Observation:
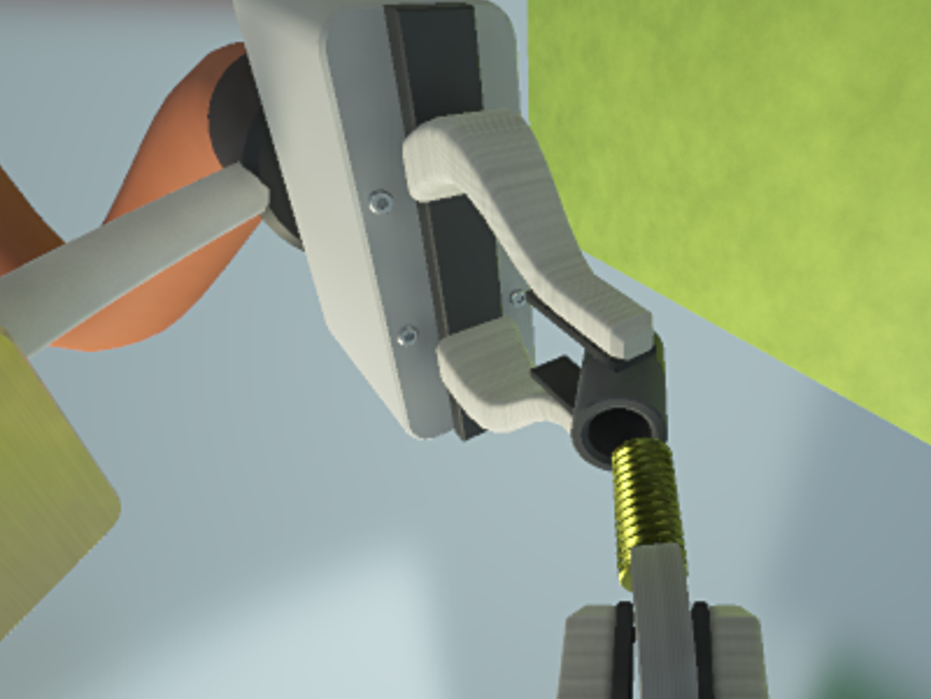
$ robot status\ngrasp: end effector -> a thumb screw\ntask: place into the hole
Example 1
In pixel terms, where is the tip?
[641, 455]
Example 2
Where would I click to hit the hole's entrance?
[619, 437]
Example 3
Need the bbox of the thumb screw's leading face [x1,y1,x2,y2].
[612, 436, 671, 474]
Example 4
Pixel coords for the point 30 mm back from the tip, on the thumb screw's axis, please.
[660, 643]
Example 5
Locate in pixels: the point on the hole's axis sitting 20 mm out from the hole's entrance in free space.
[613, 531]
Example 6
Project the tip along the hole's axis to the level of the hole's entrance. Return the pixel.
[642, 448]
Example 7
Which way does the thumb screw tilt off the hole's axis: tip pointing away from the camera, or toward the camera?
toward
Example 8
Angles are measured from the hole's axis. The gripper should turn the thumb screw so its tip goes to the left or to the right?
So the tip goes to the right.
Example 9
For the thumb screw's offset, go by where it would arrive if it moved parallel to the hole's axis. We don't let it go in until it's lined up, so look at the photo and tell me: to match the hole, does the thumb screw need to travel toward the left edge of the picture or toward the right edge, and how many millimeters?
Toward the left edge, 3.8 mm
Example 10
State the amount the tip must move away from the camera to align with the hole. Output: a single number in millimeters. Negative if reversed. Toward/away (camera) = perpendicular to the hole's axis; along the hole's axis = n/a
-2.1
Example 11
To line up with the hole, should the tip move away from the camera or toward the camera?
toward
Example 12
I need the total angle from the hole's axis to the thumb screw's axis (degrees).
12 deg
